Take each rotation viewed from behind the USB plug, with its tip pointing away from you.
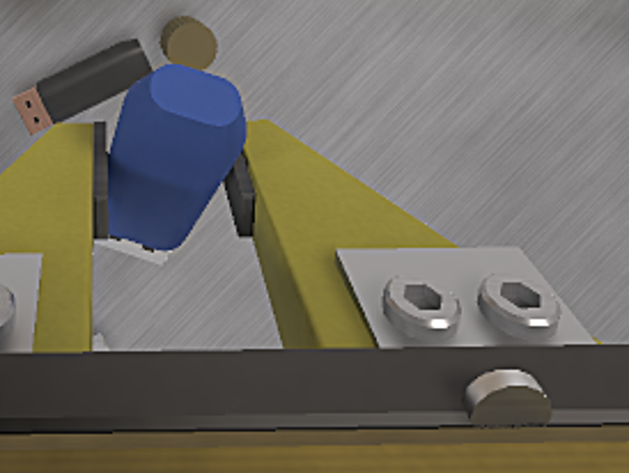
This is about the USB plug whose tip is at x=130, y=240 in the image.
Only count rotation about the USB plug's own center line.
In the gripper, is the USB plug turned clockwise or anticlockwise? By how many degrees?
17° clockwise
